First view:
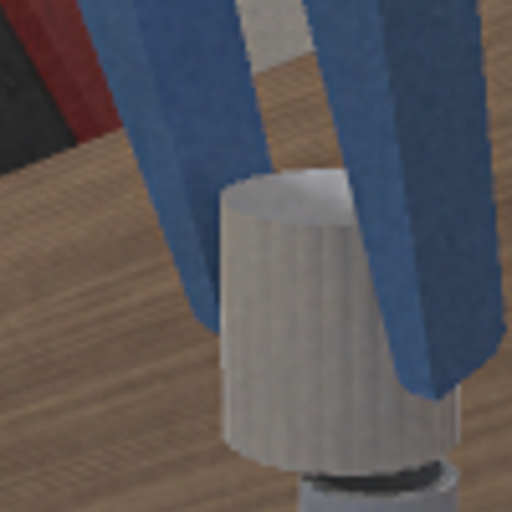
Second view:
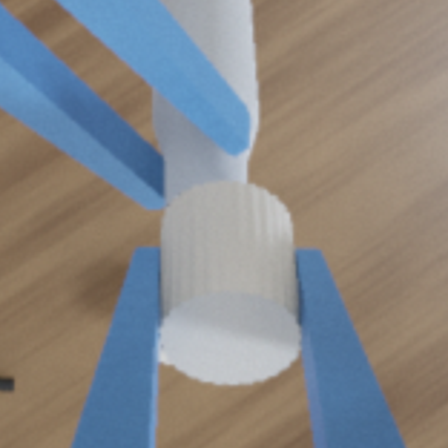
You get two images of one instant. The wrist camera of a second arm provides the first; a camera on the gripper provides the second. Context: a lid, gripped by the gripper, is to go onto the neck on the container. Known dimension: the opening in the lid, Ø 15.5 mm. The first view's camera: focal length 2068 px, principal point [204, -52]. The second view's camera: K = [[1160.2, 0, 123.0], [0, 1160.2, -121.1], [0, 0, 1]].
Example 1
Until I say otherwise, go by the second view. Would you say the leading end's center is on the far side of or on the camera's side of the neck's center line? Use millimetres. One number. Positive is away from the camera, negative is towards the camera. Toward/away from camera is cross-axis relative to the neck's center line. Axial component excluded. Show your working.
The second view: leading end at [226, 227], neck at [206, 219]
The first view: leading end at [341, 431], neck at [378, 468]
Let g be the gap along the axis, d the offset away from the second view's camera, and s the offset to the right in the second view
s ≈ 3.0 mm
In the second view it looks 1.2 mm out along the axis: 0.73 g + 0.68 d - 0.01 s = 1.2
In the first view it looks -3.1 mm across the axis (right is positive): 0.66 d - 0.75 s = -3.1
Solving: g = 2.9 mm, d = -1.3 mm
=> -1.3

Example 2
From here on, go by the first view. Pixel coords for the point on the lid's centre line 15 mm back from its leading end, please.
[340, 260]

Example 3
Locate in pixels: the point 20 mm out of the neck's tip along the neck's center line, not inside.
[377, 239]

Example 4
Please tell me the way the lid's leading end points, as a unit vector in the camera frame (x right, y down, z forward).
[0.01, 0.99, 0.12]

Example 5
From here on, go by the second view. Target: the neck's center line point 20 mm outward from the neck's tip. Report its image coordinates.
[208, 324]

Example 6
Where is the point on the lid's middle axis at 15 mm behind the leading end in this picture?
[229, 306]

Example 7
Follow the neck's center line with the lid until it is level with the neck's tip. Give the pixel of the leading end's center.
[225, 213]

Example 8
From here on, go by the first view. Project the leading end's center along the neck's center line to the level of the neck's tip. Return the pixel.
[341, 463]
